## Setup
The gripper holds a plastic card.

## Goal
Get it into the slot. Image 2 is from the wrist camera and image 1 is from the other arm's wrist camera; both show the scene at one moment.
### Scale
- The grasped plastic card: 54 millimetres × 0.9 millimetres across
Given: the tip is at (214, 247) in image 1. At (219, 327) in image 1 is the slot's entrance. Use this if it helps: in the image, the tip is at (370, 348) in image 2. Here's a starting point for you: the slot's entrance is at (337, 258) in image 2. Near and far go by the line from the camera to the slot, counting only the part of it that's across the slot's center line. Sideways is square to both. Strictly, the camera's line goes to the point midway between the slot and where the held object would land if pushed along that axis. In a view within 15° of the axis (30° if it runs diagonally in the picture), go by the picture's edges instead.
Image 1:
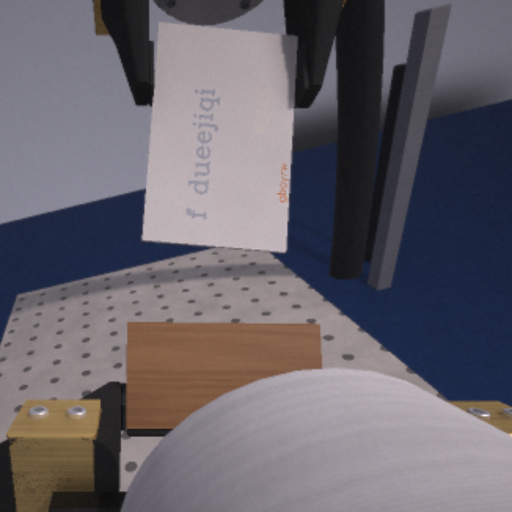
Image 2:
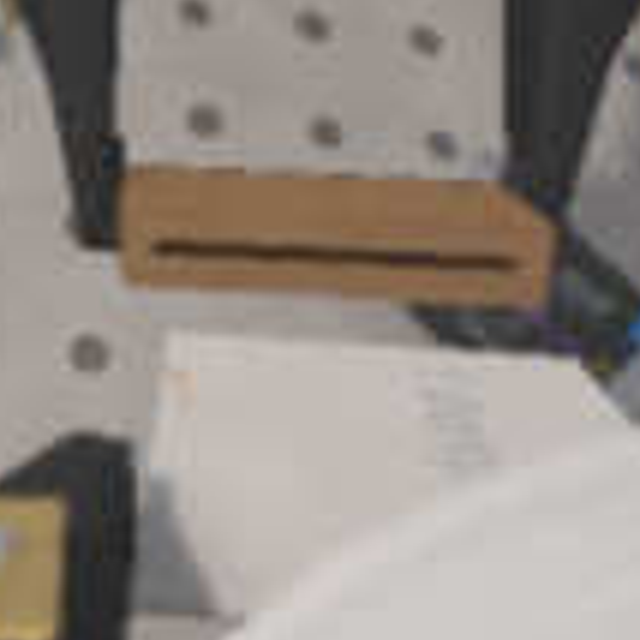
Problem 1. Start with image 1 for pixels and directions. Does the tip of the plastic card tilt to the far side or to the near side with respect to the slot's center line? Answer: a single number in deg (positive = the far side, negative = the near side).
1
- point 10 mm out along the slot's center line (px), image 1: (219, 299)
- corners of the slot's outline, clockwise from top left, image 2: (156, 241), (519, 258), (516, 274), (155, 257)
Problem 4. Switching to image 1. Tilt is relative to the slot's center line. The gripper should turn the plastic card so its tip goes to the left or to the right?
So the tip goes to the right.
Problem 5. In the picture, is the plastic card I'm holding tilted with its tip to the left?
Yes
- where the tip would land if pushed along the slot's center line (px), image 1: (215, 329)
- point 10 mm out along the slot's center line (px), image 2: (347, 274)
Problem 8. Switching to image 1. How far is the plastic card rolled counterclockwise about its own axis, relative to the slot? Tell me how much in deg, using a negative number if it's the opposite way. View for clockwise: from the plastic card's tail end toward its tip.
0
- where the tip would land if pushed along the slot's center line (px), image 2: (337, 287)
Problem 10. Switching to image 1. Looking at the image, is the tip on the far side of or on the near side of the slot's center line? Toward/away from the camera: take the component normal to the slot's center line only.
far side
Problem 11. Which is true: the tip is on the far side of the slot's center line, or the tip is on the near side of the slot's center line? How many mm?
4 mm to the far side
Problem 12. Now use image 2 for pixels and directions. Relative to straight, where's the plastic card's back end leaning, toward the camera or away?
It's leaning toward the camera.
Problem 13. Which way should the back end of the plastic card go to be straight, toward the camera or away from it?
Away from the camera, by 4°.
